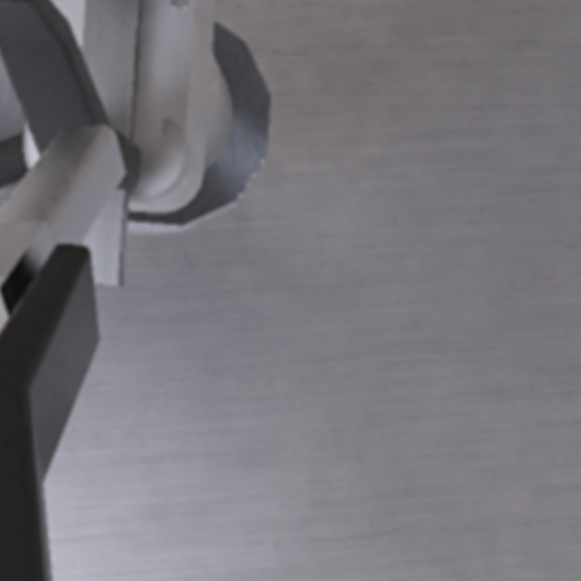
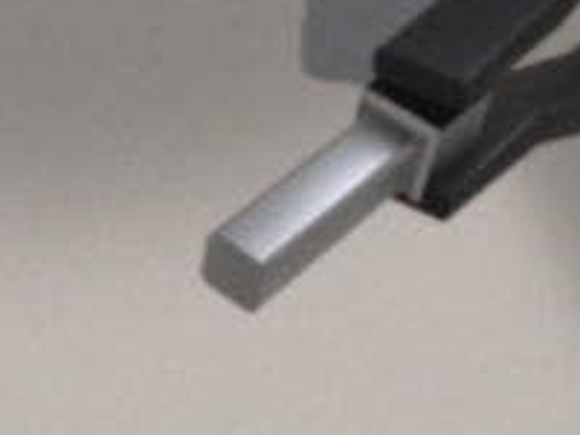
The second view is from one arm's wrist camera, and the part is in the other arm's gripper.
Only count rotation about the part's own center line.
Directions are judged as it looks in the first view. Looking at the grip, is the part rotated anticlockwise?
Yes
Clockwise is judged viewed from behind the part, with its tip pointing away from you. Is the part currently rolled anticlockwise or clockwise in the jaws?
Anticlockwise
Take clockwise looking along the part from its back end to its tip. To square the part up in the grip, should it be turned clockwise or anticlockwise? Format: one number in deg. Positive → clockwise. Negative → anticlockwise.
9
